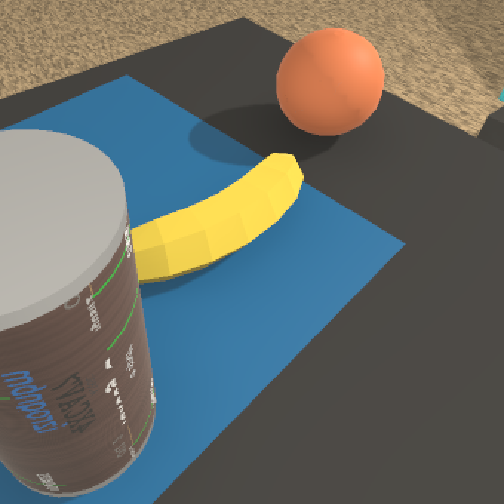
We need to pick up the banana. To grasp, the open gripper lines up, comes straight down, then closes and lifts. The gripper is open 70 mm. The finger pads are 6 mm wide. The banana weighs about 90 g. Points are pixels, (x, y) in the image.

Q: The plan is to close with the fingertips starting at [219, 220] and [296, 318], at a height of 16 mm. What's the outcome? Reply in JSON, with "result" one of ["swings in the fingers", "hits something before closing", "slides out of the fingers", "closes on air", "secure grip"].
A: {"result": "hits something before closing"}
